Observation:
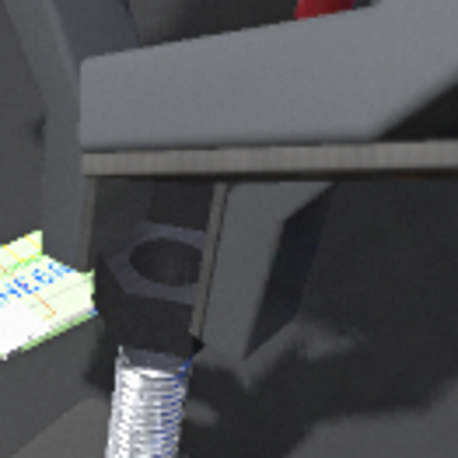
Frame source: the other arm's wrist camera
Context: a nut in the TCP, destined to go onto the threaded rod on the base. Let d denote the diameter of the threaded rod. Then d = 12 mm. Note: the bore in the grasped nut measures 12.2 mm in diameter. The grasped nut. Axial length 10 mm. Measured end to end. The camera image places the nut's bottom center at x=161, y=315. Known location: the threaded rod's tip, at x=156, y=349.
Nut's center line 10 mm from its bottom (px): x=169, y=262
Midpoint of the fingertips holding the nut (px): x=166, y=283
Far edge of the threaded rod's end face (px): x=159, y=325
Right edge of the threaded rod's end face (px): x=192, y=354
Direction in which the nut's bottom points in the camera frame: [-0.12, 0.83, 0.55]
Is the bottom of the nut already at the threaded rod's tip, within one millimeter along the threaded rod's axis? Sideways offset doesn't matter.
No
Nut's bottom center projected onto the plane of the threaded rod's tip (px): x=156, y=349
